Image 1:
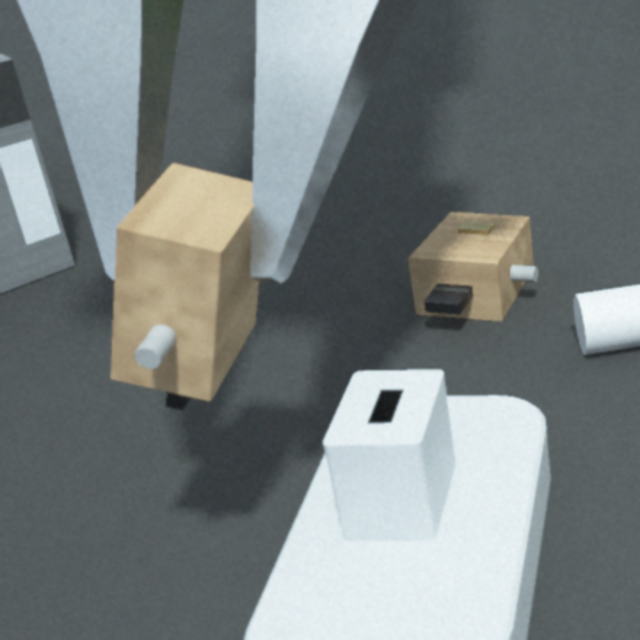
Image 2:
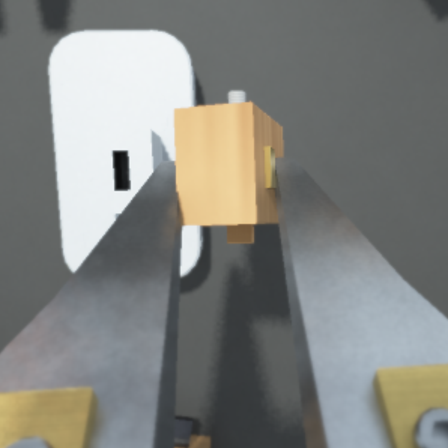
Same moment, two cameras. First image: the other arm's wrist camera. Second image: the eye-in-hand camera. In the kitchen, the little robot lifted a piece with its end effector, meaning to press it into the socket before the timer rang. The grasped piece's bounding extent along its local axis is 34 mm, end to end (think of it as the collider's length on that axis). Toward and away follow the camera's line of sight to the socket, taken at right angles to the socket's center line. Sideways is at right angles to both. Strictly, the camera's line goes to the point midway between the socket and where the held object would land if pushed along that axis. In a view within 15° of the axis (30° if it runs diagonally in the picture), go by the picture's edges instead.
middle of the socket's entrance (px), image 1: (386, 405)
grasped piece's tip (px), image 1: (184, 393)
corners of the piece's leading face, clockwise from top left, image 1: (185, 377), (201, 380), (183, 410), (166, 407)
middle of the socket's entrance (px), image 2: (121, 170)
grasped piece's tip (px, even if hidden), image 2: (260, 179)
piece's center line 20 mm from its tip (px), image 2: (237, 172)
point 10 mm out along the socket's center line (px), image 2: (110, 168)
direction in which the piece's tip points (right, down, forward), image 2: [0.22, -0.05, 0.98]
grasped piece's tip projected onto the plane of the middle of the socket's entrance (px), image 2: (260, 179)
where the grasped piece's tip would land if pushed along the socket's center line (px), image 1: (185, 397)
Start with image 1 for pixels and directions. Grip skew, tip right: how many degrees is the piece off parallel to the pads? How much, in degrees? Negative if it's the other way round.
-17
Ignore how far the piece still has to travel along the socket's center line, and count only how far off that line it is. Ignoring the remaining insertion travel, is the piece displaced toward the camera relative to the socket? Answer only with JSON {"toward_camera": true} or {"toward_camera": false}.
{"toward_camera": false}
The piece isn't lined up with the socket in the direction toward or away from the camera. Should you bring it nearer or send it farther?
Nearer
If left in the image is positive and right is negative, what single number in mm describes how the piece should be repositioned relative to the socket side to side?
-28 mm
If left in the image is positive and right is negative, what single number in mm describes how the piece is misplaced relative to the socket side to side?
+28 mm
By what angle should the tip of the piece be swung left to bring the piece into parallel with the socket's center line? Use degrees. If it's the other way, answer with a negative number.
-14
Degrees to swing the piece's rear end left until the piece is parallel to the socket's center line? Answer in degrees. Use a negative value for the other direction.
14
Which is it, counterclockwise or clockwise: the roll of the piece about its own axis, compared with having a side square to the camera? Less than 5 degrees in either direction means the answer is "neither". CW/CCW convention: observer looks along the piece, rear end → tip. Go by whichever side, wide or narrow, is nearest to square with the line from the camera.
clockwise
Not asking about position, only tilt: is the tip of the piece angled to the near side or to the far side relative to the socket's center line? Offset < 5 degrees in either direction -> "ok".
far side
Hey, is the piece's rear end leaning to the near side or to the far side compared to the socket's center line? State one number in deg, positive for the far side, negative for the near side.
-10
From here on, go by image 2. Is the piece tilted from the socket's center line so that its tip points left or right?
right
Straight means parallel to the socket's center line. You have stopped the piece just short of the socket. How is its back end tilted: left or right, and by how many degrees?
Left, 17°
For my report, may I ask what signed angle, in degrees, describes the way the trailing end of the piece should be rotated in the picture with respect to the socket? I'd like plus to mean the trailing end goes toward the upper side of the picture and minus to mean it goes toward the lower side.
-3°
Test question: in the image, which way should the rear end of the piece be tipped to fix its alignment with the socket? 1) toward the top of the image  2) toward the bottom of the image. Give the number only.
2
